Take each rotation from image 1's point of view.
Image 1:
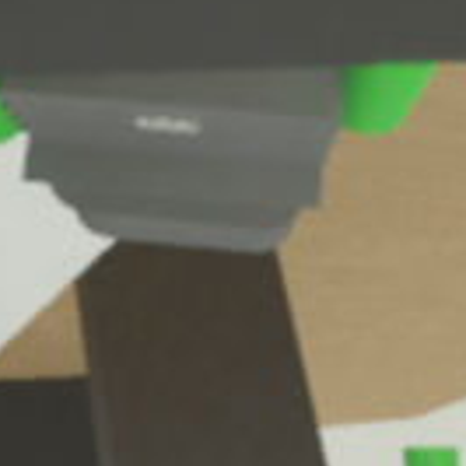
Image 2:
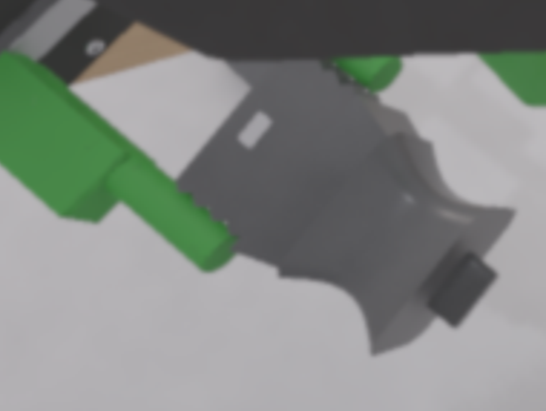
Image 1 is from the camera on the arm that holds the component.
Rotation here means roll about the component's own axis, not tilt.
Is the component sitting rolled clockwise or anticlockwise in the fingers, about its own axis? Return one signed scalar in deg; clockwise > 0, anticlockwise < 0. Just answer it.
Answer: 7.1
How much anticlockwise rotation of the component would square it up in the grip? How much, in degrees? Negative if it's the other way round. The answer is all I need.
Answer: 7.1
